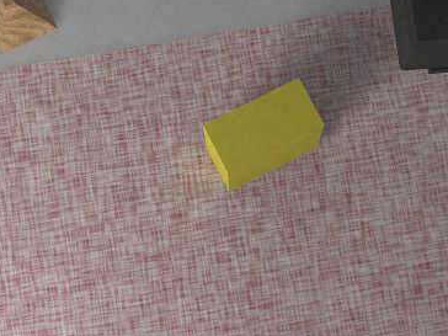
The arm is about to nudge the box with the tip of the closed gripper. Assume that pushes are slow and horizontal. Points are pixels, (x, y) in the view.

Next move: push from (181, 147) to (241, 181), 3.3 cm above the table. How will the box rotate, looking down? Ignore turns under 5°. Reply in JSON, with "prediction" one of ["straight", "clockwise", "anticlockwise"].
{"prediction": "anticlockwise"}
